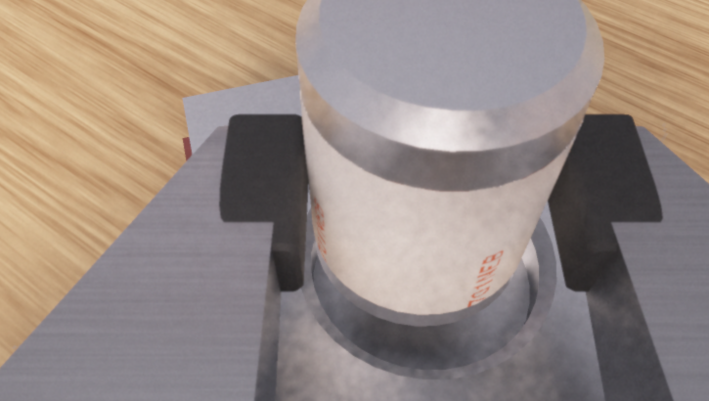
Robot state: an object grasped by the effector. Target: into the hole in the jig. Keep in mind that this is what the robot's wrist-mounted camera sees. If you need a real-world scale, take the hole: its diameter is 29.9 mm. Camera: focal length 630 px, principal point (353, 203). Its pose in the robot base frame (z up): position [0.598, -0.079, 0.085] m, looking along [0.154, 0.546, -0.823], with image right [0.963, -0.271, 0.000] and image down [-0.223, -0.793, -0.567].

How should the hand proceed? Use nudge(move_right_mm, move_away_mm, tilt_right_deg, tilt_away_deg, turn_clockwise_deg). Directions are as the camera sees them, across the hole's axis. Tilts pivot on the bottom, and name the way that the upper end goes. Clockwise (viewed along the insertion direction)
nudge(1.5, -0.1, 0, 0, 0)

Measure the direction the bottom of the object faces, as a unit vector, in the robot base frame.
[0.00, 0.00, -1.00]

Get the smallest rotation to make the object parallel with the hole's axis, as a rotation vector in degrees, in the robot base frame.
[0, 0, 0]

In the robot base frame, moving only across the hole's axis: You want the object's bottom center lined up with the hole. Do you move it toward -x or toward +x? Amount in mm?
1 mm +x

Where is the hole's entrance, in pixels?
(425, 253)

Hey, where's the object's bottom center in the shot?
(415, 238)

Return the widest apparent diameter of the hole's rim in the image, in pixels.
233

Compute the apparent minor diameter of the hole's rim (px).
199

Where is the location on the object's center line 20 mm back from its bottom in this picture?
(432, 134)

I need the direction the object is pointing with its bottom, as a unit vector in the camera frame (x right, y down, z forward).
[0.00, 0.57, 0.82]

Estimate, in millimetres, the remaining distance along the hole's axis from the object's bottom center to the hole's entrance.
3 mm

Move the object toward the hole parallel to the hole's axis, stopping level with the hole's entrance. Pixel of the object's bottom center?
(413, 250)

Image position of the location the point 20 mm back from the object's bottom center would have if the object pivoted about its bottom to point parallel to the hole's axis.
(432, 134)
